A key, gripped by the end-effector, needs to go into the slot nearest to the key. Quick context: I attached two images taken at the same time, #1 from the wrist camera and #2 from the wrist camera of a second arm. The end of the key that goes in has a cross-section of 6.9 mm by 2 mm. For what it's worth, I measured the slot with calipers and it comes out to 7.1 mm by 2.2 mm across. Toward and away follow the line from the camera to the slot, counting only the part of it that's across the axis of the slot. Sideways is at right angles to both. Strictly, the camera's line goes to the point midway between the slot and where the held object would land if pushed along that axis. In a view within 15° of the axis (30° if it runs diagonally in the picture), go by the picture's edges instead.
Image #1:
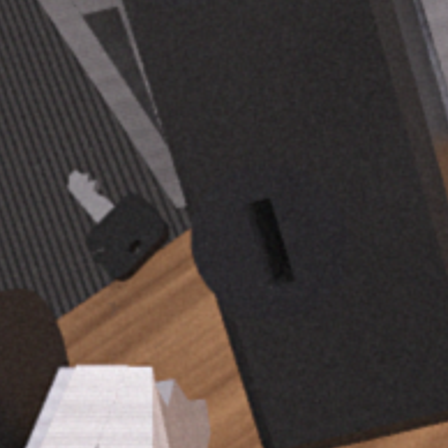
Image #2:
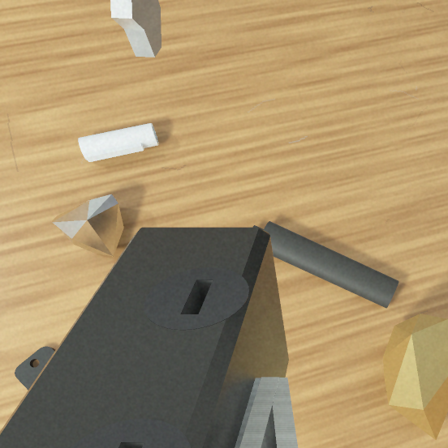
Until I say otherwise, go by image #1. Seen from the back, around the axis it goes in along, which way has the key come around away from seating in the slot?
Clockwise
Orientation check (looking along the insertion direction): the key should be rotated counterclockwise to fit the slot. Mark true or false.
True
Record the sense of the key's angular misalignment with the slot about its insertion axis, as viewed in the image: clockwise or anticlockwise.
clockwise
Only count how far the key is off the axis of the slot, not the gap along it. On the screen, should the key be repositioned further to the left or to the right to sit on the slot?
It should be repositioned further to the left.
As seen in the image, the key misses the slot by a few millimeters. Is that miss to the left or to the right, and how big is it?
To the right, 1.5 mm
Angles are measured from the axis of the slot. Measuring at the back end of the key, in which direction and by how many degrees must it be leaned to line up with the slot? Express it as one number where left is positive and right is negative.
-4°
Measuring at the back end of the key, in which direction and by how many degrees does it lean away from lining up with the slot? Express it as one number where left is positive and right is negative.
+4°
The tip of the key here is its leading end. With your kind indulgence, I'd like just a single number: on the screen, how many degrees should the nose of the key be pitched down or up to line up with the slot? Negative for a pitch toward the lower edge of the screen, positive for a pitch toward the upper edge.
+12°
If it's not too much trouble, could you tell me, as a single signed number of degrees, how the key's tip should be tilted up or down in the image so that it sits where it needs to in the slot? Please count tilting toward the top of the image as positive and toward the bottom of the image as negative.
+12°
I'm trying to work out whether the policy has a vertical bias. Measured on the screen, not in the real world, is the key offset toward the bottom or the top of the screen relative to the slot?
Bottom
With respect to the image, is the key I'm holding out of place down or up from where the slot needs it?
down
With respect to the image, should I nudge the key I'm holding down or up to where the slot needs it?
up
